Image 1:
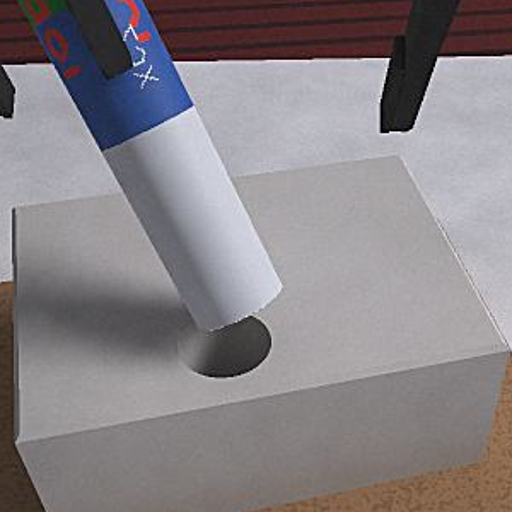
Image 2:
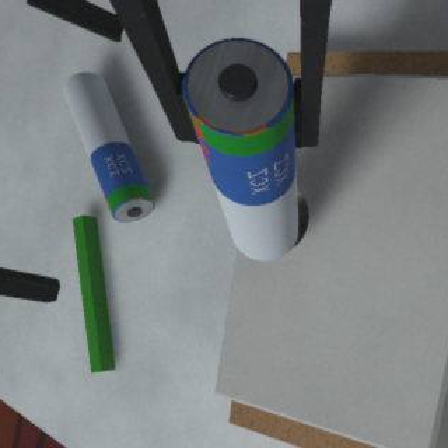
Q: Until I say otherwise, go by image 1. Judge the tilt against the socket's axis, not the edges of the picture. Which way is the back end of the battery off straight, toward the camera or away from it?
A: Away from the camera, by 26.6°.

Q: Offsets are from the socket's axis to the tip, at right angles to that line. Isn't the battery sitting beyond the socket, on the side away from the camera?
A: Yes

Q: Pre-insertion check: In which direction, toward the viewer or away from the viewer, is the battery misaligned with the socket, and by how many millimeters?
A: Away from the viewer, 1 mm

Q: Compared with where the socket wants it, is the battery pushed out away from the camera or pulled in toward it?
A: Pushed out

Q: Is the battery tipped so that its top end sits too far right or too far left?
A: left

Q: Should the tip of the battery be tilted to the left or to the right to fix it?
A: The tip should be tilted to the left.

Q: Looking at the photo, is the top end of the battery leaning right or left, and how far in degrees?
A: Left, 20.8°

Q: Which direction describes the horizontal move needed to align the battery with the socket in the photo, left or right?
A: Left
